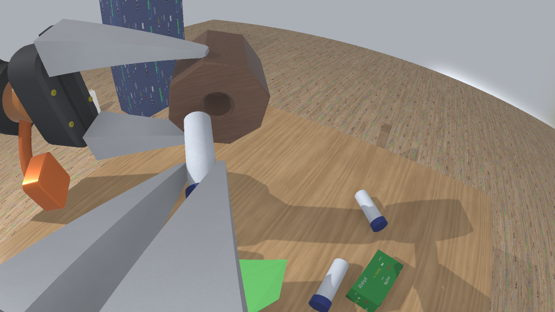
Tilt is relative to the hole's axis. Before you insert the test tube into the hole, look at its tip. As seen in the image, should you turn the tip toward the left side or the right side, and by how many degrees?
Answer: The right side, 6.0 degrees
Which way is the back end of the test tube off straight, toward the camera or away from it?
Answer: Away from the camera, by 12.3°.
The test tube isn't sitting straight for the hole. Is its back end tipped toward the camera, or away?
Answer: Away
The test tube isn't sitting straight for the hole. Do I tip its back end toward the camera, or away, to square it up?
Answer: Toward
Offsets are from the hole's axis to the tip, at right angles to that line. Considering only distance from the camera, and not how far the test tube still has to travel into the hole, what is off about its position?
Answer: It is too far from the camera
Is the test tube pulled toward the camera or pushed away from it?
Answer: pushed
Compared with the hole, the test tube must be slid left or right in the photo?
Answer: Right
